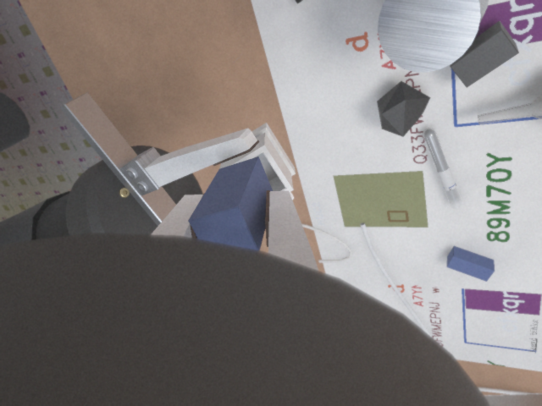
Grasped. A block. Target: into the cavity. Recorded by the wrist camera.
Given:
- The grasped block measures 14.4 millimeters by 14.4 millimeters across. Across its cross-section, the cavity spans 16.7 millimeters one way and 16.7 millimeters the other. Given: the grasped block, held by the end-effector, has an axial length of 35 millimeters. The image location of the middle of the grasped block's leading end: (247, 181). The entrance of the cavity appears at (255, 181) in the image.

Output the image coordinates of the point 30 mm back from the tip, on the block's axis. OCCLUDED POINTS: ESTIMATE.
(227, 227)

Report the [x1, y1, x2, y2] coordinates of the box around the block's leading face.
[219, 155, 274, 204]

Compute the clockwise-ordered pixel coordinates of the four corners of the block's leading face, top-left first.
(219, 168), (258, 155), (274, 193), (236, 204)

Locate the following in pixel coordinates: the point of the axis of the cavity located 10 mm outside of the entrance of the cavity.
(254, 191)

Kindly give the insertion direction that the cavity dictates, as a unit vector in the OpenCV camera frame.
[-0.01, -0.40, 0.91]

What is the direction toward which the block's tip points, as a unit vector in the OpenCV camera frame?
[0.11, -0.47, 0.88]

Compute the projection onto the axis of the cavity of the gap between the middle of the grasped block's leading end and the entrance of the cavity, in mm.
17.4 mm

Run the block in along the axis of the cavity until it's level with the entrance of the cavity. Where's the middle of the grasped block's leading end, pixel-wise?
(249, 165)

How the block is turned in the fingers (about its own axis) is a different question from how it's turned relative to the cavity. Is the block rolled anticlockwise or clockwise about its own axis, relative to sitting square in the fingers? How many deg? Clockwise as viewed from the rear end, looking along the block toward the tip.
anticlockwise, 18°

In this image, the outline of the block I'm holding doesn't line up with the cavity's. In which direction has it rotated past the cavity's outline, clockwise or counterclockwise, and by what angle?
Clockwise, 11°.

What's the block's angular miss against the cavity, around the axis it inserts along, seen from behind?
11 degrees clockwise

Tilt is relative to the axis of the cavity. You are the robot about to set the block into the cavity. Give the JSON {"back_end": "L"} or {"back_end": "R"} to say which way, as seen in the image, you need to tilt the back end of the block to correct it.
{"back_end": "R"}

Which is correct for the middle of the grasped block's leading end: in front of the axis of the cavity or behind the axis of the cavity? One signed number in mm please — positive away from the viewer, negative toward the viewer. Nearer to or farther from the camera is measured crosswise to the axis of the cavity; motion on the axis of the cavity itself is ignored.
-6.4

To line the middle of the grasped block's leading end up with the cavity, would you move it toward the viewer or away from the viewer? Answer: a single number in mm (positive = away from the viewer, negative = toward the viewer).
6.4

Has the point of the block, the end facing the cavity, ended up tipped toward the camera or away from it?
Toward the camera

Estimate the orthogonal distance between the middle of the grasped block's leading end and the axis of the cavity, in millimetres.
7.1 mm
